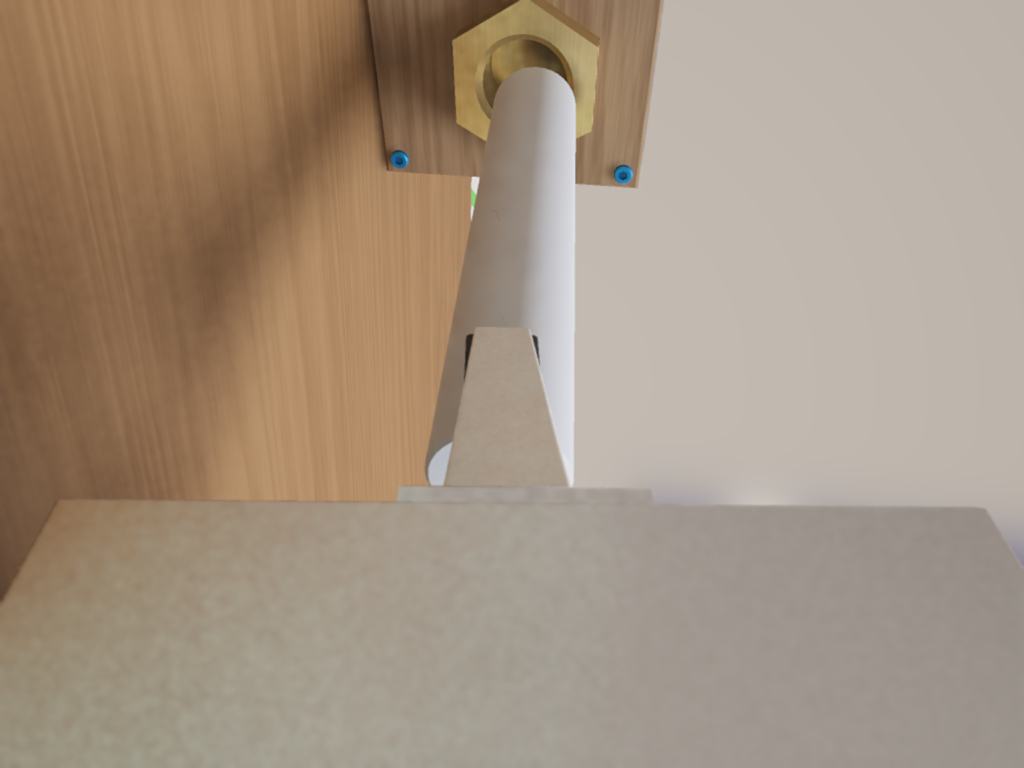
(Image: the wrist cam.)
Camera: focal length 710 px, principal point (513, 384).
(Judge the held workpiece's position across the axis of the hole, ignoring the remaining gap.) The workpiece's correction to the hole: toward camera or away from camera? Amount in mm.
Toward camera, 2.0 mm.

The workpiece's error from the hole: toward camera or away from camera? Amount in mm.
Away from camera, 2.0 mm.

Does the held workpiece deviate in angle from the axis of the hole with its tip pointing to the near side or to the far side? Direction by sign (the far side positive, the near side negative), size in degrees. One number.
-1

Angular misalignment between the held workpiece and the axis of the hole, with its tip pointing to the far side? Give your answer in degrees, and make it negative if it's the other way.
-1

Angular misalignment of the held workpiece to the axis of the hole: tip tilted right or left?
left

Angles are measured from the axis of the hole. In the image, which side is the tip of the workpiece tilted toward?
Left
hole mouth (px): (524, 87)
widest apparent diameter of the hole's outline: 88 px
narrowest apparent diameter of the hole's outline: 84 px
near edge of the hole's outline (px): (536, 44)
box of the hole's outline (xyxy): [481, 41, 566, 129]
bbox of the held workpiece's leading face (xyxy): [494, 67, 575, 147]
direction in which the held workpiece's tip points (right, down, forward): [0.06, -0.71, 0.70]
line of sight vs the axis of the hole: 21°
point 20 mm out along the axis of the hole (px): (515, 114)
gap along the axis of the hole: 7.5 mm
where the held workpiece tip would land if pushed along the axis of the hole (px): (537, 98)
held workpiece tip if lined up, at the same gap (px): (520, 96)
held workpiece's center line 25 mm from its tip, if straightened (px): (524, 145)
